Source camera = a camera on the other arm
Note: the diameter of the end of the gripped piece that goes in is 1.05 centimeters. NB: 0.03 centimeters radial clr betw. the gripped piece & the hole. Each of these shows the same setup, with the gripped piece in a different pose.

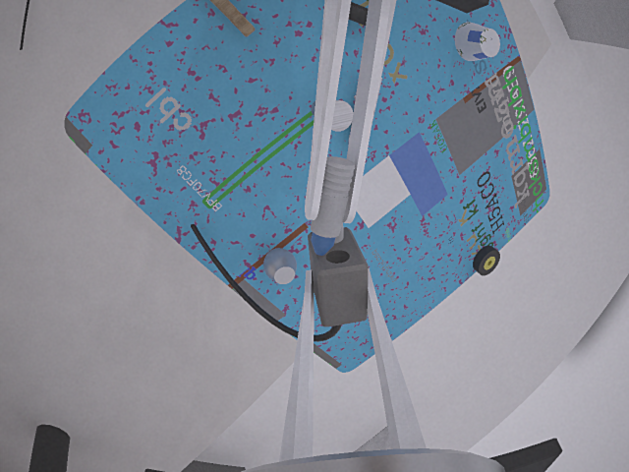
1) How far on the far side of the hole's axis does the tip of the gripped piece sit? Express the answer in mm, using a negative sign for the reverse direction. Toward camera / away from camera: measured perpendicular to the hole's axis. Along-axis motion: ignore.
-0.3

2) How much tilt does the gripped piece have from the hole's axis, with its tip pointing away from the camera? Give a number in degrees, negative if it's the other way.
-2

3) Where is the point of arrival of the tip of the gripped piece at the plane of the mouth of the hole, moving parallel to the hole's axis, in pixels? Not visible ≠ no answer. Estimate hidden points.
(320, 258)

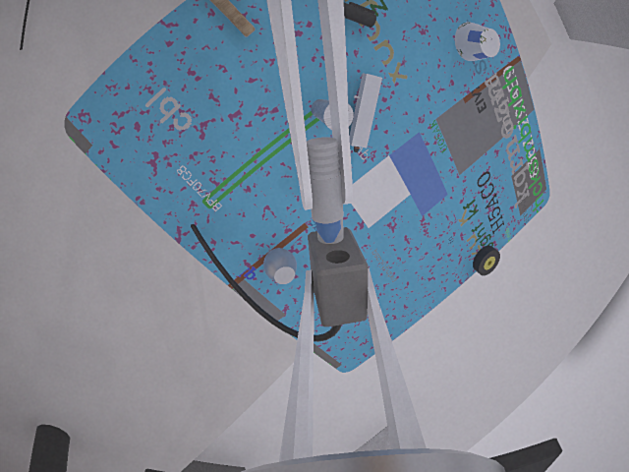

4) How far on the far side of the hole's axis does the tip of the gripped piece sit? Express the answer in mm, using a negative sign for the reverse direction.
-4.8

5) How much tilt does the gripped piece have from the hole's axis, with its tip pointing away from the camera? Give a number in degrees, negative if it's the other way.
0

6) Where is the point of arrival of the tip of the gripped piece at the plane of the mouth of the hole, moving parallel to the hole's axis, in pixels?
(330, 262)
